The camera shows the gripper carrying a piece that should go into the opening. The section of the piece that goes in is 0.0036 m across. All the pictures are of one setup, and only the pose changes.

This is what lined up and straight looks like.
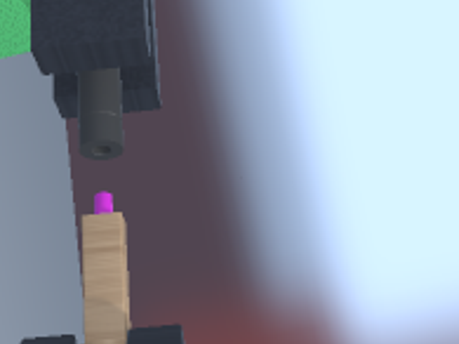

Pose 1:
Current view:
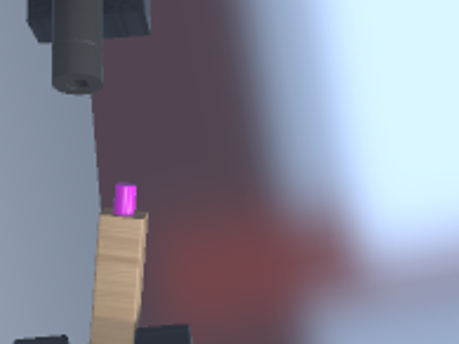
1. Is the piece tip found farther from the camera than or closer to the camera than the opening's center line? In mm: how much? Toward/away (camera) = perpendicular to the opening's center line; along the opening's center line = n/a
1.1 mm closer
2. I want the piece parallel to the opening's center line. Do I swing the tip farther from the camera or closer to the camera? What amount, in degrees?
28° farther
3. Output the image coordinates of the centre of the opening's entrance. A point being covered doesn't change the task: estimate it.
(77, 84)

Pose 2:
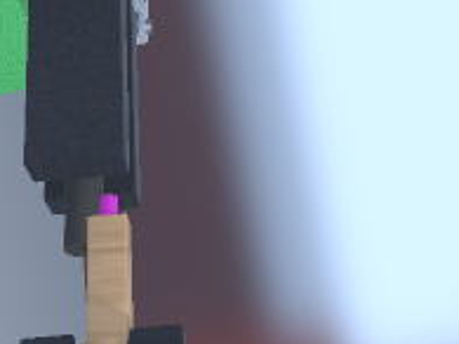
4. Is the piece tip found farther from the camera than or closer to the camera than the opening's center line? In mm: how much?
27.7 mm closer
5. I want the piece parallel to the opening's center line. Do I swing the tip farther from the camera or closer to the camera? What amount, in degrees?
0°
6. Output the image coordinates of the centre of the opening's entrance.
(83, 250)

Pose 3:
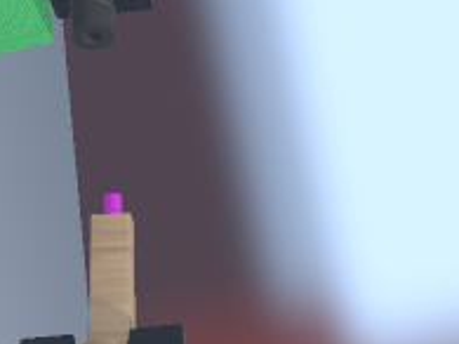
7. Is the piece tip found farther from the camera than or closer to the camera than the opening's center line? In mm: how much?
4.2 mm farther
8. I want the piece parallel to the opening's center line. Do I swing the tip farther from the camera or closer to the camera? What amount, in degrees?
1° closer
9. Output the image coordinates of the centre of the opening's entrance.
(92, 37)

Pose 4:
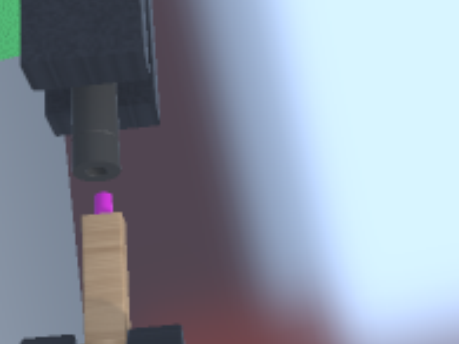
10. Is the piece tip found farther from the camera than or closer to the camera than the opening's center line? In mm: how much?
8.4 mm farther
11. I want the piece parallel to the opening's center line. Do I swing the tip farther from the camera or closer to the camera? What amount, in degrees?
0°
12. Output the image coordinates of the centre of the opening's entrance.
(96, 171)

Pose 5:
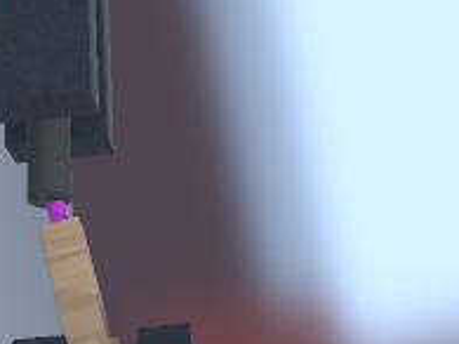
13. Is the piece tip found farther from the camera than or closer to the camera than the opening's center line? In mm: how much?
4.5 mm closer
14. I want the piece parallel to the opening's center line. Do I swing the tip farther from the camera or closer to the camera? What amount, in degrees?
3° closer
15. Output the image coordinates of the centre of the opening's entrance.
(49, 199)

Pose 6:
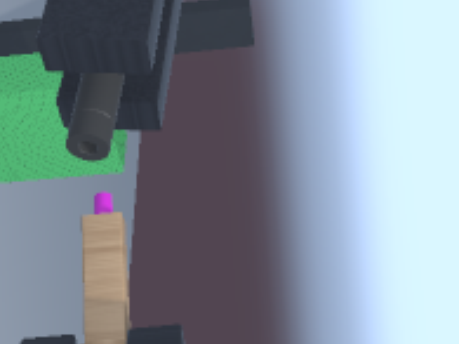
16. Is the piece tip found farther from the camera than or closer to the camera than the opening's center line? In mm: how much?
1.3 mm farther
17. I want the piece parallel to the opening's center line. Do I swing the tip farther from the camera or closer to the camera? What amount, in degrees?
8° farther
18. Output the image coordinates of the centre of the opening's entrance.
(87, 147)

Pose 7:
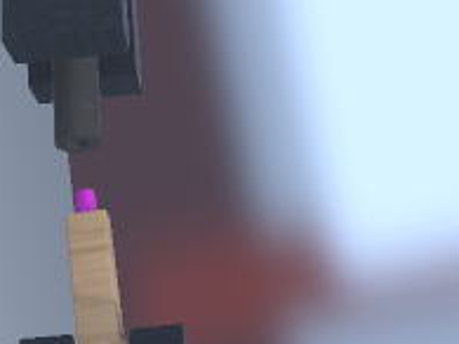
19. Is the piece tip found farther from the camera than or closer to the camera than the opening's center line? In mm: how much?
2.5 mm farther
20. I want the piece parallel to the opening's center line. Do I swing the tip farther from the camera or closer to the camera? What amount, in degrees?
1° closer
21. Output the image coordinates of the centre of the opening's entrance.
(78, 144)
